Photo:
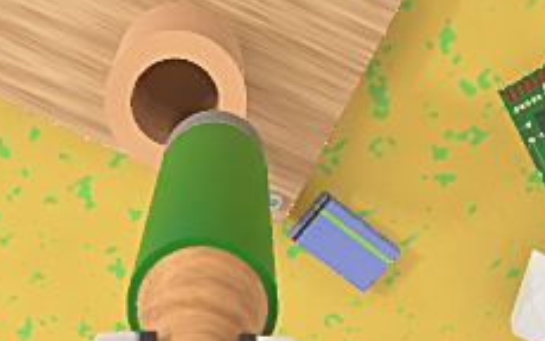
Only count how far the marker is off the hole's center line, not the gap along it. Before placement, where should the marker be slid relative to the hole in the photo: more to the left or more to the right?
It should be slid more to the left.

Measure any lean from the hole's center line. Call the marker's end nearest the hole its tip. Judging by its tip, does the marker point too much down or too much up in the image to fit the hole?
down

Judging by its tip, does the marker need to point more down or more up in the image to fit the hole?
up
